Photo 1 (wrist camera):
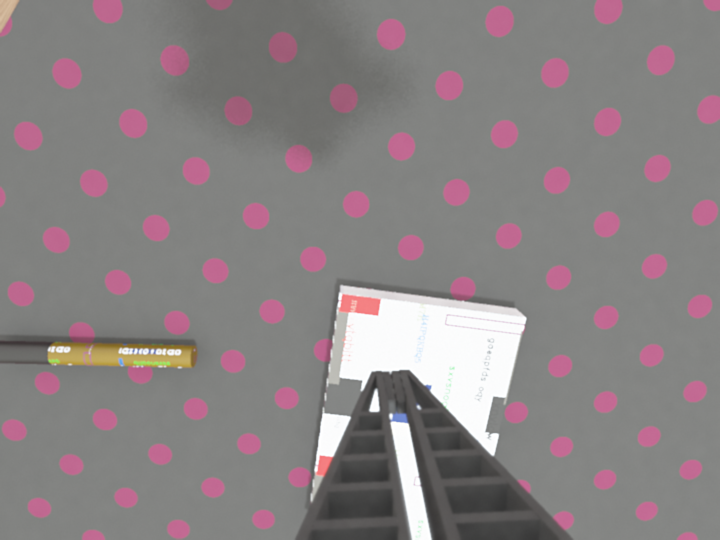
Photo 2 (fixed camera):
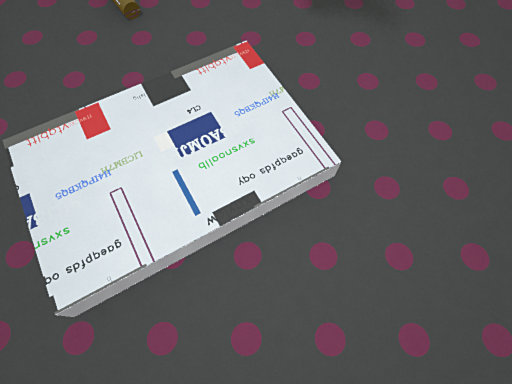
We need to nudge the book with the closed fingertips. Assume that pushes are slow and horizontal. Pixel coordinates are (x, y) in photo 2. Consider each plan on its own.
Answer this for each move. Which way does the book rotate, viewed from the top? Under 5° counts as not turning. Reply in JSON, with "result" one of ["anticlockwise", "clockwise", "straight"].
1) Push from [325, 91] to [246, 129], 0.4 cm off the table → {"result": "straight"}
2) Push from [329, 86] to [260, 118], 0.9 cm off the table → {"result": "straight"}
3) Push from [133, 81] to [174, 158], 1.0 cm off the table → {"result": "straight"}
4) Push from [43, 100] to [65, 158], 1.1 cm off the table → {"result": "anticlockwise"}
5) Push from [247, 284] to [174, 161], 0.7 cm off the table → {"result": "straight"}
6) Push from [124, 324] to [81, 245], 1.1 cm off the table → {"result": "clockwise"}
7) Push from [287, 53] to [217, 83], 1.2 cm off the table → {"result": "anticlockwise"}
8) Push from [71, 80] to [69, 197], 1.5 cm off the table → {"result": "anticlockwise"}
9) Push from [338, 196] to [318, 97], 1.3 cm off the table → {"result": "anticlockwise"}
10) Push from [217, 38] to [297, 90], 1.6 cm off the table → {"result": "clockwise"}
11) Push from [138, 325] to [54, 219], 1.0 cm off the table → {"result": "clockwise"}
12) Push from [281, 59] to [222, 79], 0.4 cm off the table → {"result": "anticlockwise"}
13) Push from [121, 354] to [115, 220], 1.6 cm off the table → {"result": "clockwise"}
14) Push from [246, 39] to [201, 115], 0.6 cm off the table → {"result": "clockwise"}
